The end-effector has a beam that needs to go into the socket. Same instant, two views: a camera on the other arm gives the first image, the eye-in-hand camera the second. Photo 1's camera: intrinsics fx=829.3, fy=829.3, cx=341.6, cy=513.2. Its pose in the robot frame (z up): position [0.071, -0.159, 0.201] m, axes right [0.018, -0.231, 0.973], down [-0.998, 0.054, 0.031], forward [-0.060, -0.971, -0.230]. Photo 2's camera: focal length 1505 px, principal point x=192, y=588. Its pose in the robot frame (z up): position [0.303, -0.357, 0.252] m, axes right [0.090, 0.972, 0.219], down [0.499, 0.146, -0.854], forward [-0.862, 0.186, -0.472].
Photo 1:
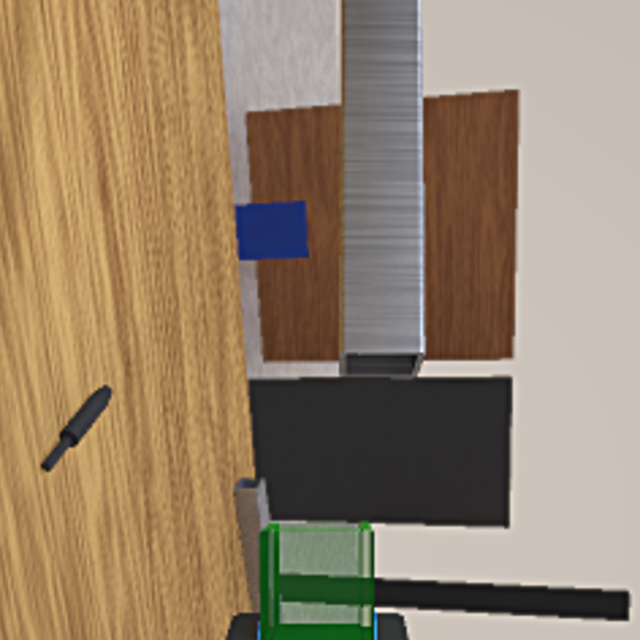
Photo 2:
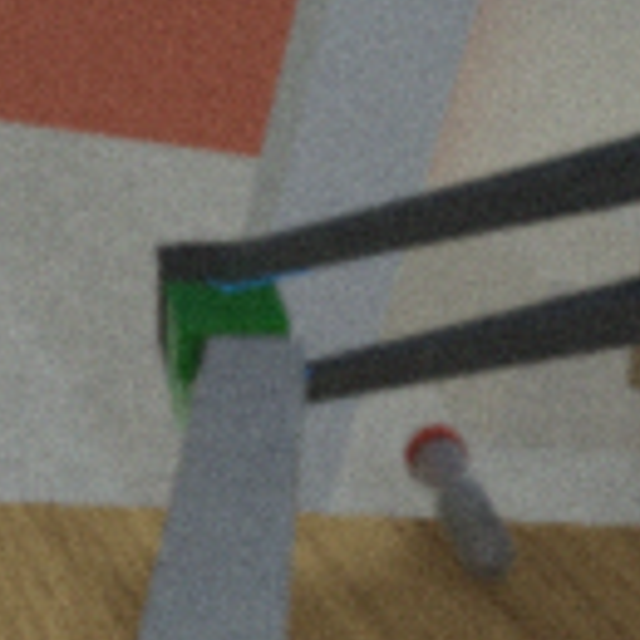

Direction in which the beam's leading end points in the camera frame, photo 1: [0.00, 0.99, -0.13]
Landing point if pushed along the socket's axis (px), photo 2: x=232, y=315
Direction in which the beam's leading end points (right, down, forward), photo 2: [0.10, -0.51, 0.85]
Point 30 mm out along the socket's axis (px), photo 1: x=318, y=361

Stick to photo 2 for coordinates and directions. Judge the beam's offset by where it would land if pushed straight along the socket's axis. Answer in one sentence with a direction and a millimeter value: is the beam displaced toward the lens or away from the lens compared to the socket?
It is displaced 11 mm toward the lens.

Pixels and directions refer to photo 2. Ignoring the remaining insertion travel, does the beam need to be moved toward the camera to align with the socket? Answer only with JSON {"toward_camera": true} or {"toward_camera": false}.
{"toward_camera": false}
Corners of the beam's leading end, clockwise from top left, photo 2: x=206, y=336, x=305, y=338, x=303, y=429, x=207, y=427
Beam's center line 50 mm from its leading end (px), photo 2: x=231, y=542
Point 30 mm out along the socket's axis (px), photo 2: x=257, y=452
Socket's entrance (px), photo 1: x=318, y=525
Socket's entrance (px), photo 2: x=234, y=377
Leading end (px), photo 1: x=380, y=365

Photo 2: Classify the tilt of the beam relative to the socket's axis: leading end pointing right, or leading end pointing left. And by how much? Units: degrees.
Right, 11°

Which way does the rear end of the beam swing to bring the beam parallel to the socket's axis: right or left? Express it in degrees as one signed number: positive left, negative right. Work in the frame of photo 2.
-11
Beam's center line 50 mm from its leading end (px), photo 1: x=379, y=110

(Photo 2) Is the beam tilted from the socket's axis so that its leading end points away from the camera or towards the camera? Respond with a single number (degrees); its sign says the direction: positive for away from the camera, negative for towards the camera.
4

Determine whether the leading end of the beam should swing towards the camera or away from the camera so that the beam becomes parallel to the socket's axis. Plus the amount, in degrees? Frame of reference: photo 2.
Towards, 4°
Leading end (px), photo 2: x=255, y=383
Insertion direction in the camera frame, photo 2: [-0.10, -0.51, 0.85]
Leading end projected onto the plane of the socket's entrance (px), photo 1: x=379, y=525

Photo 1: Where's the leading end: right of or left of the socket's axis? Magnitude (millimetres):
Right, 11 mm

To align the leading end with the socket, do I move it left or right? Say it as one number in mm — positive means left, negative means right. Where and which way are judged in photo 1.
11
